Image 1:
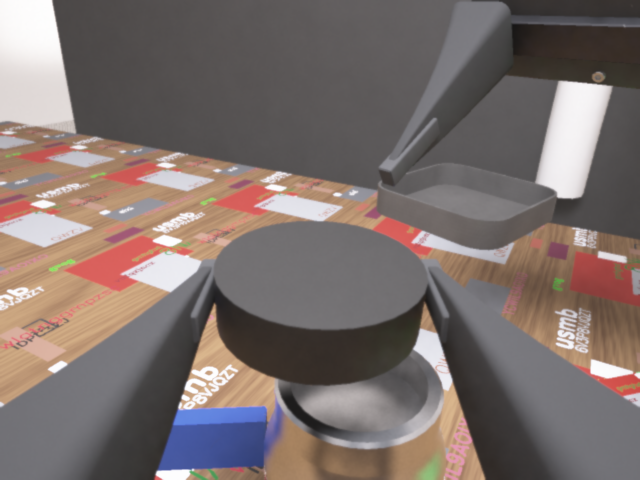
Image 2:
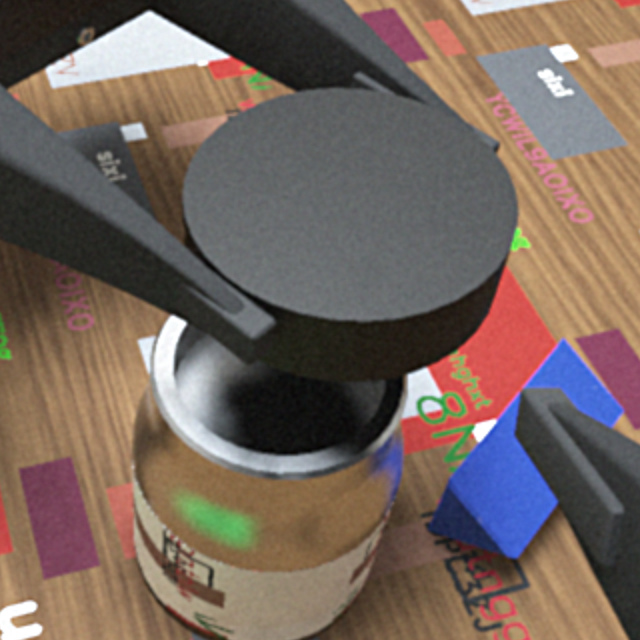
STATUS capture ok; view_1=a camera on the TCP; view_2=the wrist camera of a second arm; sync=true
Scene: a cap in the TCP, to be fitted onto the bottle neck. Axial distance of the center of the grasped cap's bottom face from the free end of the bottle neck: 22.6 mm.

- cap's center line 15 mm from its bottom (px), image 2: [347, 201]

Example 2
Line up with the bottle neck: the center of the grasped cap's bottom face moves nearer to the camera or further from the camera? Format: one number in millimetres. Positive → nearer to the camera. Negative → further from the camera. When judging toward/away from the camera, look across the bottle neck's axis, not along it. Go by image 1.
0.1
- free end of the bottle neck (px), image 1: [358, 378]
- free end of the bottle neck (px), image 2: [278, 365]

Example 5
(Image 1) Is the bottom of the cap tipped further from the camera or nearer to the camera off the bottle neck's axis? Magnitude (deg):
further, 2 deg

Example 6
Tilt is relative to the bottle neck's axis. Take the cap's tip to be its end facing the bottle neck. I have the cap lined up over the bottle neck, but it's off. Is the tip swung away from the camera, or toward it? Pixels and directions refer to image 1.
Away from the camera.

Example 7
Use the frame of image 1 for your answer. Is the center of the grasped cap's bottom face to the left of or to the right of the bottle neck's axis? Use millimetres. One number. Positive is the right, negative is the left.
-13.0

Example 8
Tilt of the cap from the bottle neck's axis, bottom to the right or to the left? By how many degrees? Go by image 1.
left, 2 deg
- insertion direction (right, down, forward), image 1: [-0.02, 0.91, 0.42]
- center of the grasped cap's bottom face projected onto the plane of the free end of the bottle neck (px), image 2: [324, 332]
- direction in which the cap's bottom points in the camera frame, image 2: [0.04, 0.62, 0.78]
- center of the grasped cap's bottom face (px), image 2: [339, 258]
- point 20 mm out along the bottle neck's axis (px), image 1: [362, 324]
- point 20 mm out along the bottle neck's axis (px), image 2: [288, 301]
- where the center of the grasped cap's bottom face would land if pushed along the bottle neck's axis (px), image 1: [316, 375]
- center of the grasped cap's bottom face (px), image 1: [318, 314]
